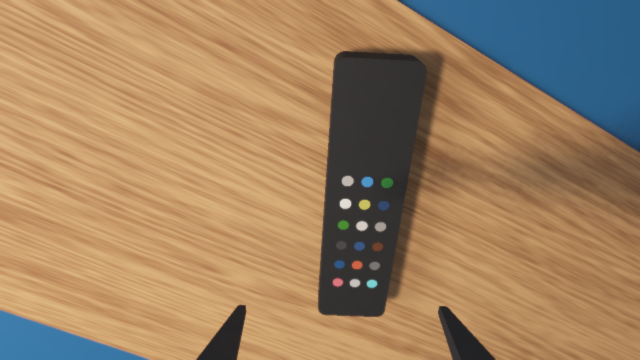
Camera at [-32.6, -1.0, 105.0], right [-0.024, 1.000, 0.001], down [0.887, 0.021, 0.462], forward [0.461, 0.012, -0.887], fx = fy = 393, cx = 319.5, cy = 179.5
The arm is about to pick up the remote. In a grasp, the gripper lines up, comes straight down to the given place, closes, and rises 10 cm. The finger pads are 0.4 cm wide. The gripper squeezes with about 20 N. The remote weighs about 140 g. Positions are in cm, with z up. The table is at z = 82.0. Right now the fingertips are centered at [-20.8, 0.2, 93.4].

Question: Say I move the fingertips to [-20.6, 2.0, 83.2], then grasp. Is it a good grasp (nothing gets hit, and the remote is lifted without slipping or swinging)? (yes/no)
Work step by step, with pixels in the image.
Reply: Open fingertips: [302, 190] and [423, 191]
Their height above the table: 1.2 cm
Way in: clear.
The fingers overlap it by 0.8 cm from their tips.
Width at the pads: 4.8 cm
Once gripped, the pads press on it head-on.
Weight: about 140 g
Center of mass: [362, 201], 1.0 cm horizontally from the middle of where it's gripped
The pads can hold that.
Answer: yes

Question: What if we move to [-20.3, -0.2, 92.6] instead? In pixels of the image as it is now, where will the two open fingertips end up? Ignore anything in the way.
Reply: [241, 302] and [423, 303]

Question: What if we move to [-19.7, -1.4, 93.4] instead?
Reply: [210, 327] and [396, 328]

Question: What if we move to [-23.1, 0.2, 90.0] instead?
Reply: [255, 214] and [426, 215]

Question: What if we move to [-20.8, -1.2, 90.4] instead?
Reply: [226, 258] and [391, 259]

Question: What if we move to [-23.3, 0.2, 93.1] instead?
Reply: [243, 254] and [446, 255]
